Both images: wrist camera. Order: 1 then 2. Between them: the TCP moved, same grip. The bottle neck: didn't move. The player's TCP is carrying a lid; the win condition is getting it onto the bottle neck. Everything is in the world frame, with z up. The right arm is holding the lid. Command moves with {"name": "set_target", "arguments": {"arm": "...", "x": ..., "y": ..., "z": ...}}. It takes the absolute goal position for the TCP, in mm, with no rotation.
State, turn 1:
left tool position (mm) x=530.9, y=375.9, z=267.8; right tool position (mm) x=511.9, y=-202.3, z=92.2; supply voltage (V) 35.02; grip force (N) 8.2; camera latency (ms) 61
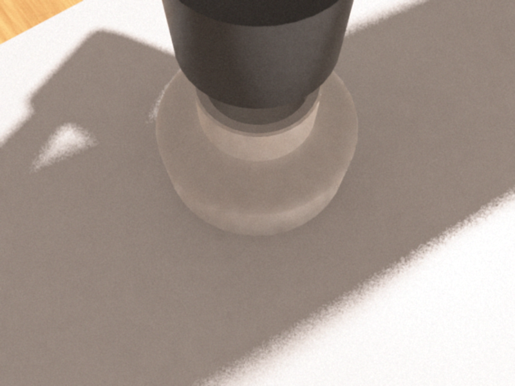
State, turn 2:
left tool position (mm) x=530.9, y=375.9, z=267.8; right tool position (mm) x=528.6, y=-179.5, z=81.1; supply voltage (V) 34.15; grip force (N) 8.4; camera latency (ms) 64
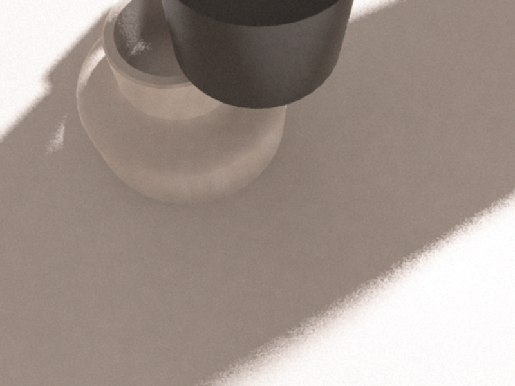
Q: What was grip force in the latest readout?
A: 8.4 N

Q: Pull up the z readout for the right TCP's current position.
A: 81.1 mm
